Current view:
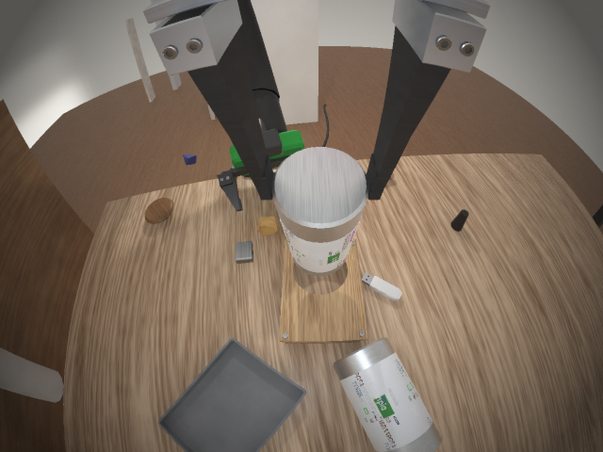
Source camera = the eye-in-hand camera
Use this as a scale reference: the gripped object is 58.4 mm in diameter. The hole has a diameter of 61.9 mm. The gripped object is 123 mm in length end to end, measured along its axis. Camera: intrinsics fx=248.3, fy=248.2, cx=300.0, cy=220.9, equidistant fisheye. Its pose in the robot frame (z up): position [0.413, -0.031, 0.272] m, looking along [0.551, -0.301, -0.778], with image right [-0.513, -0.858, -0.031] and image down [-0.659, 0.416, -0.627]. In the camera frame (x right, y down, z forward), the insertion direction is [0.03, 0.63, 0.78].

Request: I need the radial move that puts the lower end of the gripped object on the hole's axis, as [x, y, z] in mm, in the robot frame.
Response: [-6.8, 2.3, 0.0]

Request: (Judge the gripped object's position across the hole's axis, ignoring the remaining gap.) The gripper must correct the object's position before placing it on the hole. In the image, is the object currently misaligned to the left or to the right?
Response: To the left

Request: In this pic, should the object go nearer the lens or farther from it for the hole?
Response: Nearer

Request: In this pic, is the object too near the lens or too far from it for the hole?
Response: Too far

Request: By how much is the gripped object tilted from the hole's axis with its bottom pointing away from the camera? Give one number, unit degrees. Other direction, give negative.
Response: 14

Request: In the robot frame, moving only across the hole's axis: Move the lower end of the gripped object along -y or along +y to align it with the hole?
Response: +y

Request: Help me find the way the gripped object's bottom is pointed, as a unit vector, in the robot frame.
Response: [0.18, -0.15, -0.97]

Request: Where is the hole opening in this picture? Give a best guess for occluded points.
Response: [320, 269]

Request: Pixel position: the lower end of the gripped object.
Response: [319, 249]

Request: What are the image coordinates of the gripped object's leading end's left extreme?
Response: [293, 247]

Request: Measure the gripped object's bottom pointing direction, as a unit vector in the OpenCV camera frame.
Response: [0.07, 0.42, 0.90]

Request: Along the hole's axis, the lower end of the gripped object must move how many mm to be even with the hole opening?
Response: 31.0 mm

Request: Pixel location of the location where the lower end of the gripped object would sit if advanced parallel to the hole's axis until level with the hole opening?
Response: [318, 263]

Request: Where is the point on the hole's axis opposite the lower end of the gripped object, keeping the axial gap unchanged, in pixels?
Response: [321, 255]
